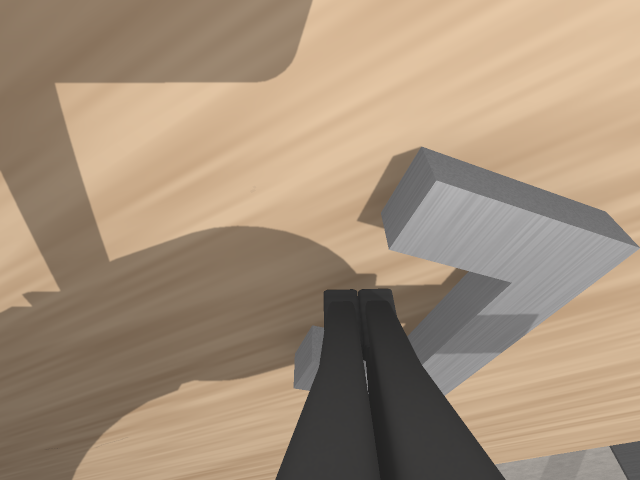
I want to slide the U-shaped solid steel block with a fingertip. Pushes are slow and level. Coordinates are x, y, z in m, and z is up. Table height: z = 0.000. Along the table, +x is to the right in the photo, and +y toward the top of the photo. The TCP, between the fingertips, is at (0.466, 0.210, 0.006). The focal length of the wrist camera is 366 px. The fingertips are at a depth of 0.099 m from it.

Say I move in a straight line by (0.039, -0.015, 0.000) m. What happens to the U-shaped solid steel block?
It slides along with almost no turn.

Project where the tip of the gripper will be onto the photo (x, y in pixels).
(485, 326)

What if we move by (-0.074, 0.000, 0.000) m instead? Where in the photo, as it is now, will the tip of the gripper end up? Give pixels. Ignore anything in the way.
(81, 300)

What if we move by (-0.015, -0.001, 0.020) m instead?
(298, 367)

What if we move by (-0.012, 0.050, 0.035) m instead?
(303, 262)
